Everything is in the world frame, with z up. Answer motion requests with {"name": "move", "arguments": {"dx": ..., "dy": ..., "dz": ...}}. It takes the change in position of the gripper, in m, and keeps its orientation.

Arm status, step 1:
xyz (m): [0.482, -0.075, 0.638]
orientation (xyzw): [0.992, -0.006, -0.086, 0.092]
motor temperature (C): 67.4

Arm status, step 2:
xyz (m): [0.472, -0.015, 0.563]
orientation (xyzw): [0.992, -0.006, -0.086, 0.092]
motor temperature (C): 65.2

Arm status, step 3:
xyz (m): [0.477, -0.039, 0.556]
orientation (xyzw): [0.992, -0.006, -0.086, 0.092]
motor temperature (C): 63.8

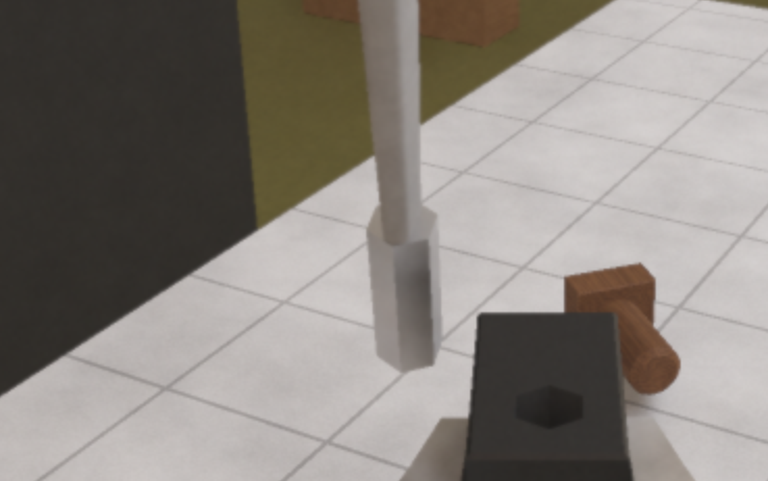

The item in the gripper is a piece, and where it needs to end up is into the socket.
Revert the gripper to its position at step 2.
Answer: {"name": "move", "arguments": {"dx": -0.005, "dy": 0.024, "dz": 0.007}}
